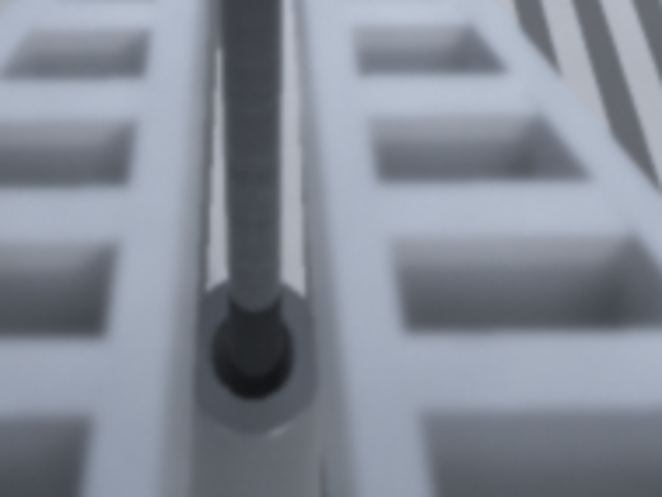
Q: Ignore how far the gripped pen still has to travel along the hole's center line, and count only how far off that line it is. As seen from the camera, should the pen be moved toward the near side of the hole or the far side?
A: far
